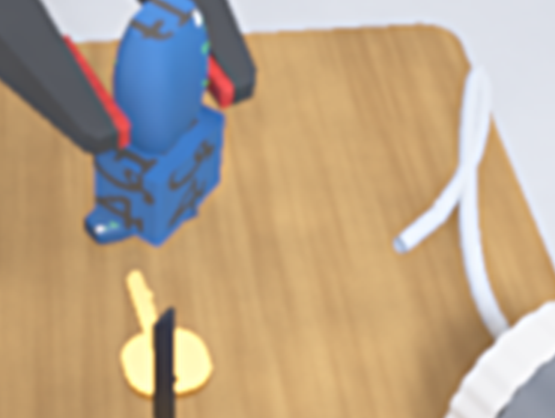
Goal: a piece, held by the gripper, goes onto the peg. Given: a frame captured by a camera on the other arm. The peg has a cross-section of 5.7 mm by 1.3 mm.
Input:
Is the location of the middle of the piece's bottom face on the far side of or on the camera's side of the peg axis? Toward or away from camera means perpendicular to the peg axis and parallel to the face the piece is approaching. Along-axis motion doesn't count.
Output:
far side
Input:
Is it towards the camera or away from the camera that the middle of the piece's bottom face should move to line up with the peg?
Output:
towards
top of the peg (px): [163, 317]
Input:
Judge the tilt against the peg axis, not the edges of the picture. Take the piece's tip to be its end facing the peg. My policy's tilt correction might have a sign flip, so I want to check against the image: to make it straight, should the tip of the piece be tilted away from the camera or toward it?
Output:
The tip should be tilted toward the camera.
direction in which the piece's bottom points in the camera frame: [-0.02, 0.58, 0.81]
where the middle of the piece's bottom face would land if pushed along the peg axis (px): [159, 292]
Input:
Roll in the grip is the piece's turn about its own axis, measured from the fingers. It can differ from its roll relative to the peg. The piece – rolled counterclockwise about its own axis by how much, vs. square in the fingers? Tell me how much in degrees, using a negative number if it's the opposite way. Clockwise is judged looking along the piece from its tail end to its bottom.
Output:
+26
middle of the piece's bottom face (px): [158, 196]
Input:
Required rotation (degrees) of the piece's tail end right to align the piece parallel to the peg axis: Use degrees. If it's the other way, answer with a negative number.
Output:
-1
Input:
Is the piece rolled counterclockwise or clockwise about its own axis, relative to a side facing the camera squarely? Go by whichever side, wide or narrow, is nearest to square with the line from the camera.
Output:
clockwise
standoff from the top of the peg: 20 mm
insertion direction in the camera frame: [0.01, 0.70, 0.72]
